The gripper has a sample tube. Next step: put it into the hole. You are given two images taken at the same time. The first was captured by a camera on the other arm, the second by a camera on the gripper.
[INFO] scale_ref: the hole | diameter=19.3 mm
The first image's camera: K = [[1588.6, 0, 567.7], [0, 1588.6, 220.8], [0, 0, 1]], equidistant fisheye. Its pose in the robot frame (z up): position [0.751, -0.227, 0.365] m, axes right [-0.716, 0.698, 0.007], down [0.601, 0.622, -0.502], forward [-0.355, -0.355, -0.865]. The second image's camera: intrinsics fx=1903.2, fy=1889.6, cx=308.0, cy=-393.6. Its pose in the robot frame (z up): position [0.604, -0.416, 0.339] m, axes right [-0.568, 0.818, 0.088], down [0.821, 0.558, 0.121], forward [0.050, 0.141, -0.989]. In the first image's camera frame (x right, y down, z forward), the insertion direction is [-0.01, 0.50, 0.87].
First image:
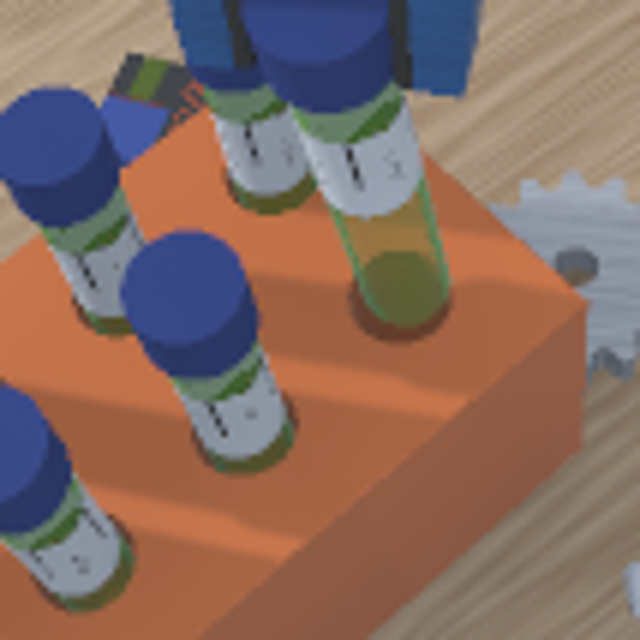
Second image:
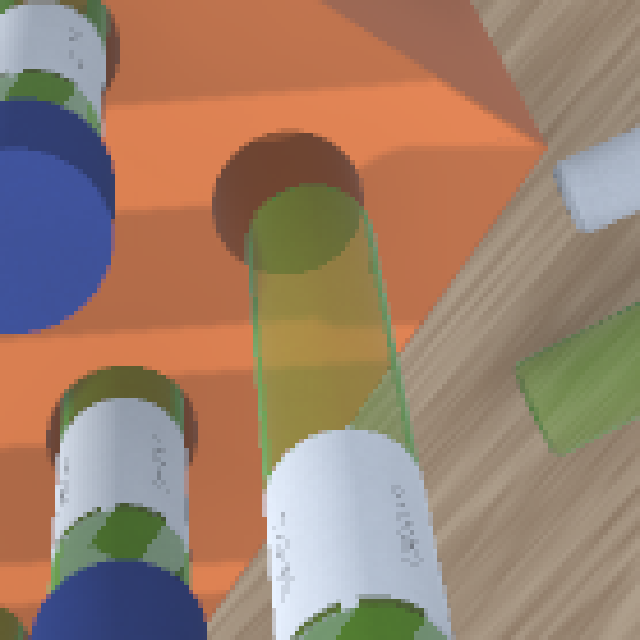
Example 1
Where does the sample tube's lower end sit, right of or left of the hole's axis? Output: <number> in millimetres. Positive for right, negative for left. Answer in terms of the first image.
1.4
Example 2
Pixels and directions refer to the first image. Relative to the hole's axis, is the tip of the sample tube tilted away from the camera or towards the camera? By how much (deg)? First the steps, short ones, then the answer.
Tip at [406, 286]
50 mm back along its center line: [366, 160]
If it were straight, that would be at [380, 130]
The difference has a component of 26.0 px towards the camera
At about 5.59 px/mm, that's 26.0 / 5.59 = 4.7 mm
Its back end leans asin(4.7 / 50) = 5° that way, so its tip points away from the camera
So: Away, 5°
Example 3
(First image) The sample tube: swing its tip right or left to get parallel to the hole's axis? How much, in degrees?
Left, 3°
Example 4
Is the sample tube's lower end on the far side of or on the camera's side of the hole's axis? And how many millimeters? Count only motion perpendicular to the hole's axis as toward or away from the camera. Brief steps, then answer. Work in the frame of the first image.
The first image: tip at [406, 286], hole at [400, 296]
The second image: tip at [309, 238], hole at [288, 203]
Let g be the gap along the axis, d the offset away from the first image's camera, and s the offset to the right in the first image
s ≈ 1.4 mm
In the first image it looks 1.6 mm out along the axis: 0.47 g + 0.88 d = 1.6
In the second image it looks 4.6 mm out along the axis: 0.42 g - 0.88 d - 0.21 s = 4.6
Solving: g = 7.3 mm, d = -2.1 mm
So: Camera's side, 2.1 mm
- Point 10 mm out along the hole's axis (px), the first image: [395, 270]
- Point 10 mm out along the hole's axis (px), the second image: [294, 238]
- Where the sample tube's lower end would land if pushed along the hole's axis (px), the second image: [304, 212]
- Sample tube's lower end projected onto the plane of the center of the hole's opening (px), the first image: [410, 304]
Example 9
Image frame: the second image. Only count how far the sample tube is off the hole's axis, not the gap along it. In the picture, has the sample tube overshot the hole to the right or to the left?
It has overshot to the right.
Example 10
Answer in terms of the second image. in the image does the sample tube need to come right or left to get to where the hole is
left
